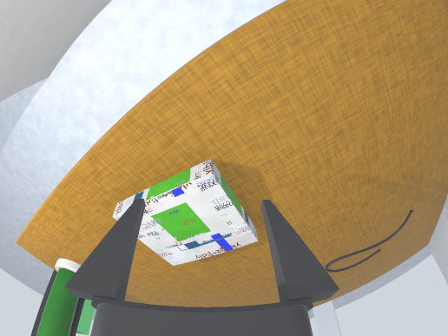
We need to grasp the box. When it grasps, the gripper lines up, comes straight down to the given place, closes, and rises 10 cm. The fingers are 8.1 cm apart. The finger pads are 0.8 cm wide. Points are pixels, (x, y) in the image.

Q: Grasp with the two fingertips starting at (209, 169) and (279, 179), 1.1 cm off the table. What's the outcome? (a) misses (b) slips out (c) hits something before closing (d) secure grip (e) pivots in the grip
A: c
